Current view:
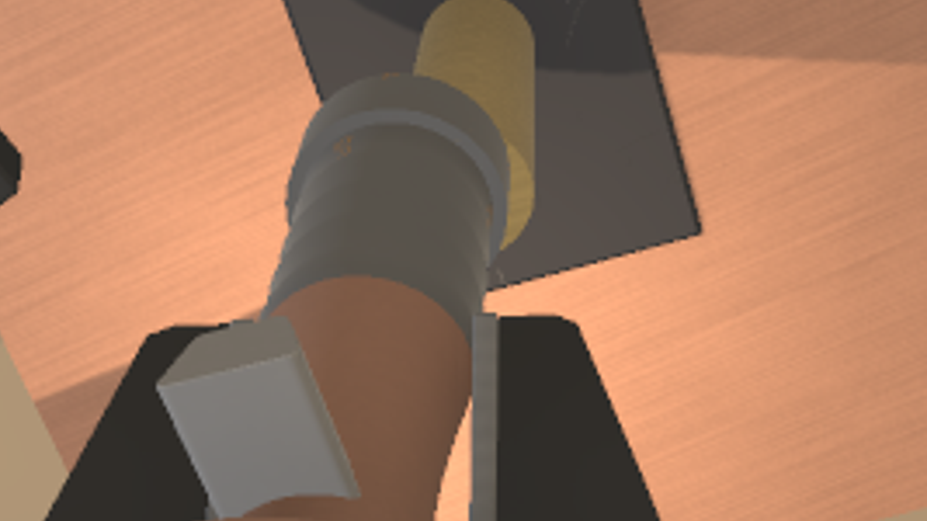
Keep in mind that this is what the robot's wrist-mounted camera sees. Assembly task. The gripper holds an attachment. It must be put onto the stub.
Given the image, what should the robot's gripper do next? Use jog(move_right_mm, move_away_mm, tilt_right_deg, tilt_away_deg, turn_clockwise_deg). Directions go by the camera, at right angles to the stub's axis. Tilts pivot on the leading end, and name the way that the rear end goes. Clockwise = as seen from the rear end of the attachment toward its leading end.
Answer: jog(5.2, 2.1, 0, -4, 0)
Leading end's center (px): (405, 170)
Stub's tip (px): (461, 193)
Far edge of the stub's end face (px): (450, 259)
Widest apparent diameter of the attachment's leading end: 212 px
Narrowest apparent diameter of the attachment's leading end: 189 px
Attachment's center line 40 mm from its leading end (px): (355, 414)
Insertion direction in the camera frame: [-0.07, -0.43, 0.90]
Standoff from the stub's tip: 0.2 cm
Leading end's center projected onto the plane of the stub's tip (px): (406, 162)
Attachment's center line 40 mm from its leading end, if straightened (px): (363, 377)
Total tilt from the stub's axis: 4 deg
